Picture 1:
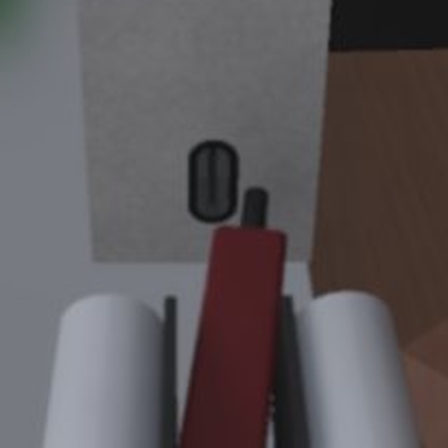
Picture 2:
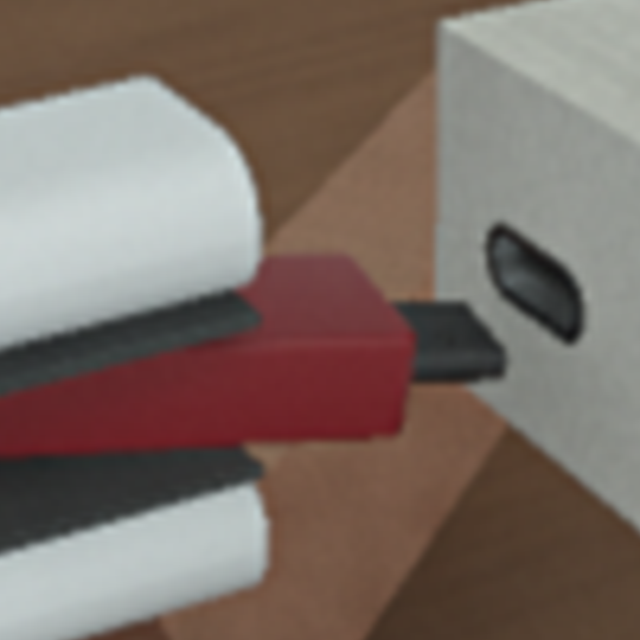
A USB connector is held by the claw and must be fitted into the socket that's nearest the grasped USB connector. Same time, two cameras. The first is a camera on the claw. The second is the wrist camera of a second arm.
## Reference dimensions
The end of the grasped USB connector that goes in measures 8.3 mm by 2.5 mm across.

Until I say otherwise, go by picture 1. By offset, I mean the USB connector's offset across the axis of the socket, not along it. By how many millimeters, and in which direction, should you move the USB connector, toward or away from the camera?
2 mm toward the camera
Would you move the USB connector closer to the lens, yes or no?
Yes
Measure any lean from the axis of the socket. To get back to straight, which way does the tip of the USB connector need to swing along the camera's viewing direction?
Away from the camera
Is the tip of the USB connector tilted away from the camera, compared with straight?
No
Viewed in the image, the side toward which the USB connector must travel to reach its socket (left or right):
Left
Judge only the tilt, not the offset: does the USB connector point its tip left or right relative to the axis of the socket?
right
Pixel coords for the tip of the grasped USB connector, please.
(255, 211)
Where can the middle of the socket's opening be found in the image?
(213, 182)
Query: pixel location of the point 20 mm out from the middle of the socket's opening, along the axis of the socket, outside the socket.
(217, 318)
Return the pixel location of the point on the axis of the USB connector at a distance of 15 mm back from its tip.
(240, 330)
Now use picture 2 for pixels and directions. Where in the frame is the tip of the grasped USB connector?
(483, 339)
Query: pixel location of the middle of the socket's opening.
(534, 282)
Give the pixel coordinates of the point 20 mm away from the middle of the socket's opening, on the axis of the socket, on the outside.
(239, 362)
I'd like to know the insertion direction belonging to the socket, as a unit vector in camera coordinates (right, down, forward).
[0.91, -0.24, 0.32]
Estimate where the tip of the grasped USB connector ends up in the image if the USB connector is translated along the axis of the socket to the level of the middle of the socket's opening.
(512, 331)
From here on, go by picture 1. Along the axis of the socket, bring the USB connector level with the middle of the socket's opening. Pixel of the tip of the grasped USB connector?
(254, 198)
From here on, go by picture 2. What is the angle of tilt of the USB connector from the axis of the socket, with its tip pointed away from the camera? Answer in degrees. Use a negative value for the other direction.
-5
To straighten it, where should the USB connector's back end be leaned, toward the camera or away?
It should be leaned toward the camera.
